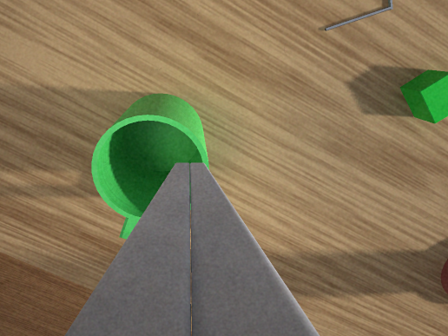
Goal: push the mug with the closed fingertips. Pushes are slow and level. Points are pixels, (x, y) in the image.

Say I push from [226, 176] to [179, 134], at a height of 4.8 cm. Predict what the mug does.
It slides, and turns counterclockwise by about 40° (seen from above).
